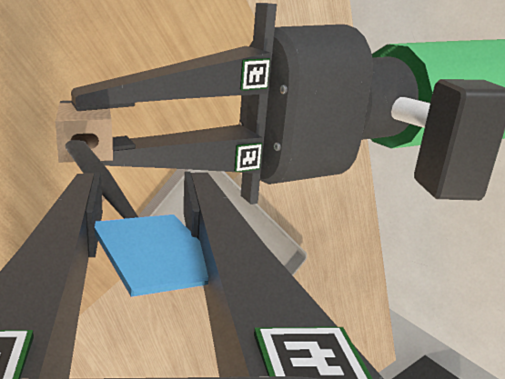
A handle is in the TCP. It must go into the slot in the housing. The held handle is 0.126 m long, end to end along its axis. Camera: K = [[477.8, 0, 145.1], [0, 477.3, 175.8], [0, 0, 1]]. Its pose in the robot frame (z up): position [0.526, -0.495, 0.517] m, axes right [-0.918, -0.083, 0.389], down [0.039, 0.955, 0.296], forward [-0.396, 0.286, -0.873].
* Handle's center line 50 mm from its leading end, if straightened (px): (69, 183)
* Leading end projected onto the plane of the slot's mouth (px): (73, 141)
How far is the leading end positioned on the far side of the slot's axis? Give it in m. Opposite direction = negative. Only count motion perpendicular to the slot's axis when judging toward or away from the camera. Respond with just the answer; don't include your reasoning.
0.001
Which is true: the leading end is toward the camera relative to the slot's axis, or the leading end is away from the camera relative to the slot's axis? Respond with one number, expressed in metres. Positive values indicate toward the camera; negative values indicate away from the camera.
-0.001
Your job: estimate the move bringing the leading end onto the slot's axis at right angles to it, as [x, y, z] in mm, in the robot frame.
[-5.1, -0.5, 1.6]
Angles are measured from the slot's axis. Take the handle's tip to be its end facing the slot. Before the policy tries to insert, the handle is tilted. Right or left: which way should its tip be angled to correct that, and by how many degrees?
Right, 15 degrees
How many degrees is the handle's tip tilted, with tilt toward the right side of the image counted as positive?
-15°
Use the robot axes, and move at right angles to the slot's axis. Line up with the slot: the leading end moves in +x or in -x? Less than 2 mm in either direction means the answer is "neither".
-x
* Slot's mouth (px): (84, 141)
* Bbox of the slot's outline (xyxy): [70, 133, 98, 149]
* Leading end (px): (73, 143)
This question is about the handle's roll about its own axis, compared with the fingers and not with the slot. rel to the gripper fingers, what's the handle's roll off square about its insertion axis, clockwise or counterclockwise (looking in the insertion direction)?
clockwise
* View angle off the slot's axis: 19°
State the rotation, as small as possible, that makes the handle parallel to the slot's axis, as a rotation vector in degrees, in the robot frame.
[-2, 15, -1]
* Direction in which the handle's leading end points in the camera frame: [-0.37, -0.37, 0.86]
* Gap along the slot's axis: 0.002 m
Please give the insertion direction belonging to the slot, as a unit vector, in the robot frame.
[-0.28, -0.10, -0.96]
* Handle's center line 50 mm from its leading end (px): (102, 180)
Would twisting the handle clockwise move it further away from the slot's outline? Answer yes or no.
Yes
